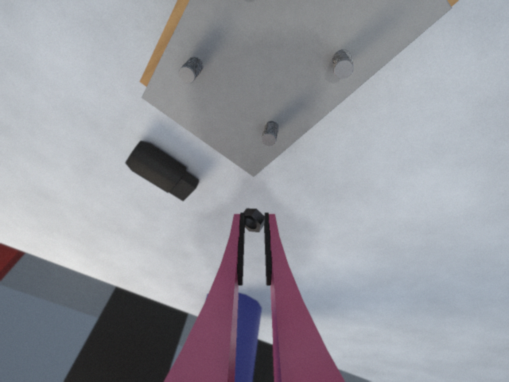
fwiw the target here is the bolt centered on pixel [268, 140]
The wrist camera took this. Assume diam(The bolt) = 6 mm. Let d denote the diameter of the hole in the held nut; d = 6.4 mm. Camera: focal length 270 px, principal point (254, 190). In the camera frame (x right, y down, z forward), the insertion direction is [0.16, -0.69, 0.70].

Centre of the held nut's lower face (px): (255, 216)
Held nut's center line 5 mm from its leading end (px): (250, 223)
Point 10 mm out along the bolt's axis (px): (265, 155)
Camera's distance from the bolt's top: 10.7 cm
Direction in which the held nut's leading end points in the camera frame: [0.46, -0.60, 0.65]
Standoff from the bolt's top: 11.3 mm
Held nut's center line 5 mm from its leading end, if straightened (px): (253, 224)
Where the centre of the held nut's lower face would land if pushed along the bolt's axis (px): (259, 198)

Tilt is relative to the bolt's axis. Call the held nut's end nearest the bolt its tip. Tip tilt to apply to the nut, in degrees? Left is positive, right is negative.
+18°

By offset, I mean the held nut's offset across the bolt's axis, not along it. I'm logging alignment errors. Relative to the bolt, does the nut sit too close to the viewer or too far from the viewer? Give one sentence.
It sits too far from the viewer.

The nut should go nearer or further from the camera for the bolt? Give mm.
Nearer, 33.2 mm.
